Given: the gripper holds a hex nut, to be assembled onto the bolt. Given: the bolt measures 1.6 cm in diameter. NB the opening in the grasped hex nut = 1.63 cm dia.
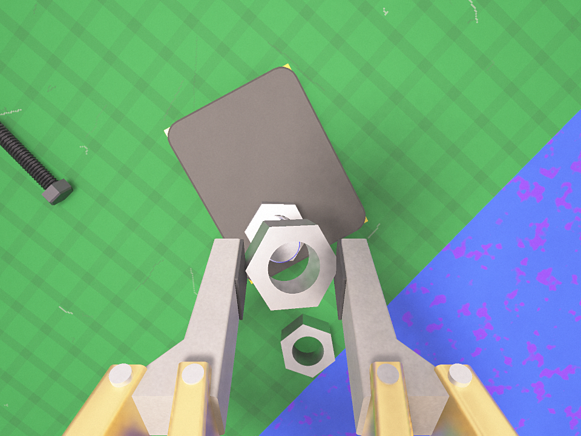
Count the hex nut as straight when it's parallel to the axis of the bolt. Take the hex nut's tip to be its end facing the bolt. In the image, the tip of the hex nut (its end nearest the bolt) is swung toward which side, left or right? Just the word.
left

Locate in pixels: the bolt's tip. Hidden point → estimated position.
(280, 243)

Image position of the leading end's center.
(285, 257)

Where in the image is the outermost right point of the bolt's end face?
(299, 243)

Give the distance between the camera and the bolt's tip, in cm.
15.9 cm

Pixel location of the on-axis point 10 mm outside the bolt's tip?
(281, 248)

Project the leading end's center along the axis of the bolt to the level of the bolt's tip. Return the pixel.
(282, 244)
